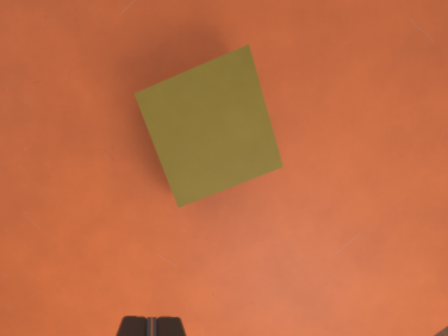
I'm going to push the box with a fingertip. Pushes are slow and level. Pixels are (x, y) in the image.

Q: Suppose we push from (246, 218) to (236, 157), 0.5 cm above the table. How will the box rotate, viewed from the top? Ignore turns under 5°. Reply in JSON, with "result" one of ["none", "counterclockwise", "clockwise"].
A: {"result": "counterclockwise"}

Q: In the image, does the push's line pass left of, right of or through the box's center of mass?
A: Right of it

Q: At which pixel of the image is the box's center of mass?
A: (206, 131)

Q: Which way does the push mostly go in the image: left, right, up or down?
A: up
